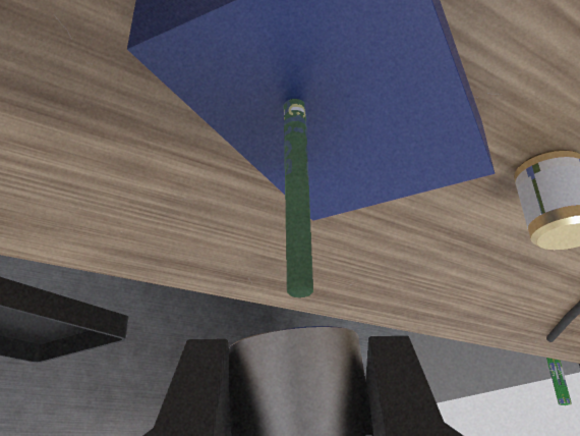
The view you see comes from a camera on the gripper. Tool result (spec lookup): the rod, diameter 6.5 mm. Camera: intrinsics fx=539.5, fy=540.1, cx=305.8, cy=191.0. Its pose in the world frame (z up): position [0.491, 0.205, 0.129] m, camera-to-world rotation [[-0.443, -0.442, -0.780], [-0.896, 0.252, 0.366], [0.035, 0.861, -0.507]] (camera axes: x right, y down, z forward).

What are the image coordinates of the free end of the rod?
(300, 294)
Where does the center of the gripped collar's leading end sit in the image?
(293, 343)
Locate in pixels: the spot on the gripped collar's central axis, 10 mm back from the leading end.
(298, 392)
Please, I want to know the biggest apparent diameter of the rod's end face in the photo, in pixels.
22
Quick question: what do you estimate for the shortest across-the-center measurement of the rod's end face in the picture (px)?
8
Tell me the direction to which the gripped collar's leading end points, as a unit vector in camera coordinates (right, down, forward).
[-0.12, -0.88, 0.47]
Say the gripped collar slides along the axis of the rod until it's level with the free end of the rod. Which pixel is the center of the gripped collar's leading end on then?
(291, 280)
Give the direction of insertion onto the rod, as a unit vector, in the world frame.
[0.00, 0.00, -1.00]
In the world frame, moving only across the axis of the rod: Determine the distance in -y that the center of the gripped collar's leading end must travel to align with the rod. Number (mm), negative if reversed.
-2.3
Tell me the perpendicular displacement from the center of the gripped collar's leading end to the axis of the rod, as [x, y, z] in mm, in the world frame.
[-8.8, 2.3, 0.0]
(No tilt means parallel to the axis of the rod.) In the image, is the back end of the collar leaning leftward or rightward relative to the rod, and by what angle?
Rightward, 5°
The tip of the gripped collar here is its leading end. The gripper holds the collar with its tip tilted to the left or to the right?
The tip is tilted to the left.
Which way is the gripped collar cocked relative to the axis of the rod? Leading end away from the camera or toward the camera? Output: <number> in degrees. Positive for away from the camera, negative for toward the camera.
-2
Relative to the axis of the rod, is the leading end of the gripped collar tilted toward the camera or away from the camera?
Toward
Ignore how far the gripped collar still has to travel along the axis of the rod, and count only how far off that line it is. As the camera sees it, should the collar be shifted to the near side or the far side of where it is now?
the far side
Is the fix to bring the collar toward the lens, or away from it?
Away from the lens, 8.9 mm.
